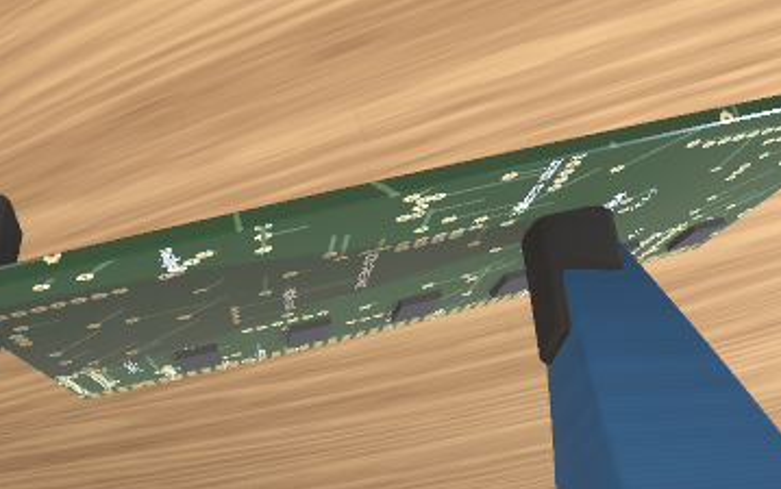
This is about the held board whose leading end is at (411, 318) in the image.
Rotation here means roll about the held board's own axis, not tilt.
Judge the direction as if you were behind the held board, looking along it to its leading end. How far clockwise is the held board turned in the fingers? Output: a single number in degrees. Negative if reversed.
-14
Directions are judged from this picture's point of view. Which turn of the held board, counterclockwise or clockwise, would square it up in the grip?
Clockwise
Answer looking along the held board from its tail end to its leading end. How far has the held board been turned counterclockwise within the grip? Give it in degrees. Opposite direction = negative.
14
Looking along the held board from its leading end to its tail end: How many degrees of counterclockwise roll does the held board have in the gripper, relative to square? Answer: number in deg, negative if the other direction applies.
-14
